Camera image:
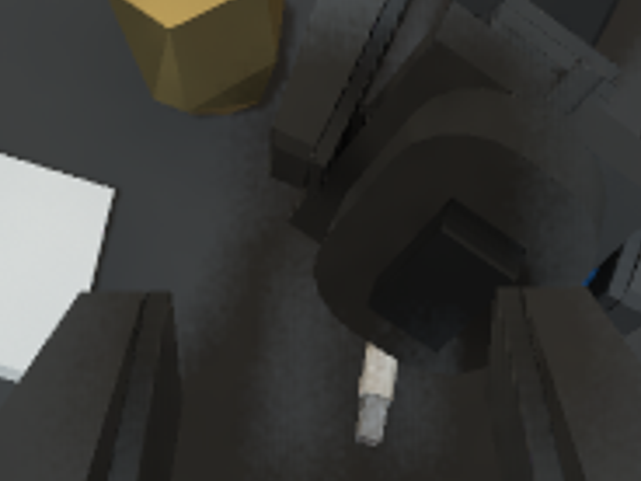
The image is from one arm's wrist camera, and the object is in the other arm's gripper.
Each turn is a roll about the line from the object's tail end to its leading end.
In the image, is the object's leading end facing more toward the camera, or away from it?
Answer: Toward
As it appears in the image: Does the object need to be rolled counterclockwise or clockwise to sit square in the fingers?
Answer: Counterclockwise
